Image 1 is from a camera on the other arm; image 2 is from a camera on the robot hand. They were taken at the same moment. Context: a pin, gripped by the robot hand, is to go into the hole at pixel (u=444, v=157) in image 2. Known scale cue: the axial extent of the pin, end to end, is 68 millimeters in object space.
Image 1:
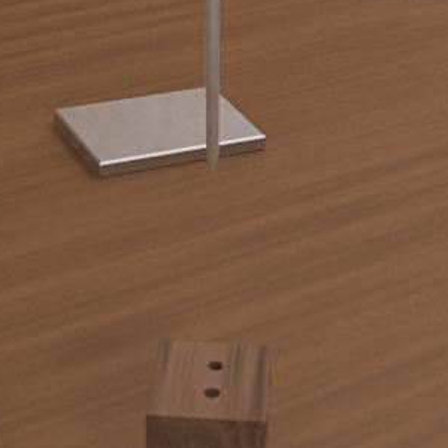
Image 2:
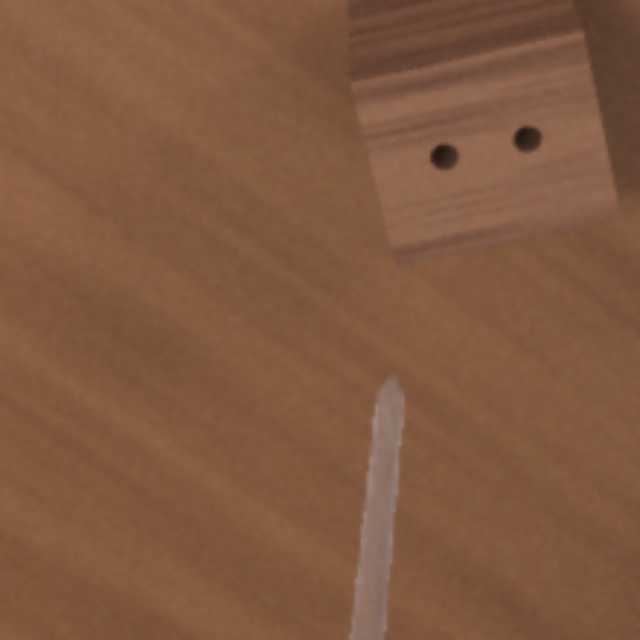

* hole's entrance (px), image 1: x=215, y=365
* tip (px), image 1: x=212, y=172
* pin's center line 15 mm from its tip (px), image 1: x=212, y=84
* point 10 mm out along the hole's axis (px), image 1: x=216, y=318
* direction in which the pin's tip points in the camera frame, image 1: [-0.05, 0.86, 0.50]
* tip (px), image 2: x=392, y=375
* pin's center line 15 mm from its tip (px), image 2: x=381, y=490
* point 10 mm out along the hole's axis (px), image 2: x=450, y=202
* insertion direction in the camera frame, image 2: [0.00, -0.35, 0.94]
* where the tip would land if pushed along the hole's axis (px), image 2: x=381, y=187
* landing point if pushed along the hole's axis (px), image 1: x=208, y=344

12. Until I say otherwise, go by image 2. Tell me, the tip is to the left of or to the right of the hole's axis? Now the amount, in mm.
6 mm left

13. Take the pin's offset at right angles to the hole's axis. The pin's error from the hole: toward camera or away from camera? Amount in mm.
Away from camera, 3 mm.

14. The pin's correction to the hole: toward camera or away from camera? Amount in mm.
Toward camera, 3 mm.

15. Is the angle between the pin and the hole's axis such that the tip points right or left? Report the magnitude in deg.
5° right

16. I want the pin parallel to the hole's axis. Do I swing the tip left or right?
left

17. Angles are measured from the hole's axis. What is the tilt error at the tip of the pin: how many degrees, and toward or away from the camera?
2° toward the camera

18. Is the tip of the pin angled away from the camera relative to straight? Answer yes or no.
no

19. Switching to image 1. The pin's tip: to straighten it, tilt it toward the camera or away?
Away, by 6°.

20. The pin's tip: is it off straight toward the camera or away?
Toward, by 6°.
